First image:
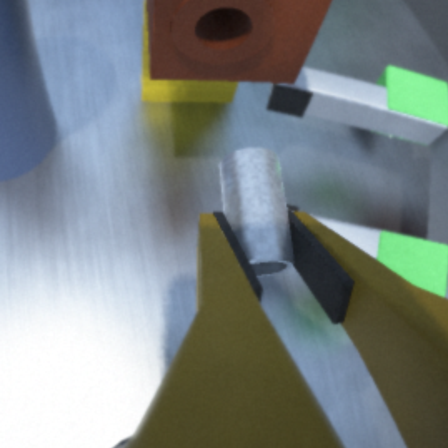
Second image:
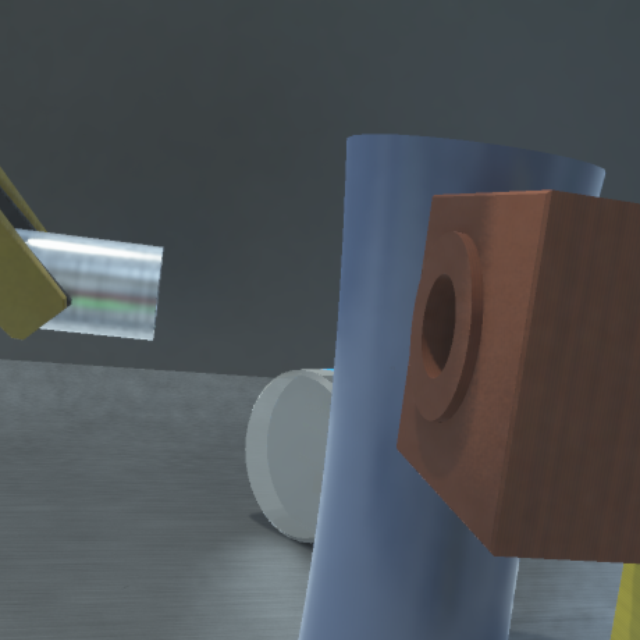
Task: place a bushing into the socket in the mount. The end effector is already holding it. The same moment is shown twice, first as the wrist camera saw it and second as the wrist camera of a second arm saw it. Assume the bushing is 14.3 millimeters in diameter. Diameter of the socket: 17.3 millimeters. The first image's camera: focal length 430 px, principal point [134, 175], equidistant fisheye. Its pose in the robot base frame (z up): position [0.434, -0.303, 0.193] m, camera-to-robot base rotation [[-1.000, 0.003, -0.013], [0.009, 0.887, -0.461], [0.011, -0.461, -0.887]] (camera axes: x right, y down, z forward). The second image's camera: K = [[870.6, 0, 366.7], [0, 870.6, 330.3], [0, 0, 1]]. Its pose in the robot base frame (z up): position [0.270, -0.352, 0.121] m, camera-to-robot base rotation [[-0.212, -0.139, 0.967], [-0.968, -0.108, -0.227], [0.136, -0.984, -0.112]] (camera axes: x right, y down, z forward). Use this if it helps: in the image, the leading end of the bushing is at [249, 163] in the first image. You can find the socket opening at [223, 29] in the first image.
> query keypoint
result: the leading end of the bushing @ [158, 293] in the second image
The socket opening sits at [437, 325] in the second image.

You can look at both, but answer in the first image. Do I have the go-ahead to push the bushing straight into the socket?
Yes. It's lined up and straight, so guide it straight in.
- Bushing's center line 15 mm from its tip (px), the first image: [256, 223]
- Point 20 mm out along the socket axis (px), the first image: [234, 80]
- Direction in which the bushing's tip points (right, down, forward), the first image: [0.00, -0.89, 0.46]
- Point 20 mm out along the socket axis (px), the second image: [318, 312]
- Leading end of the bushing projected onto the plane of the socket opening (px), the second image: [438, 326]
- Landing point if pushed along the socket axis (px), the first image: [224, 29]
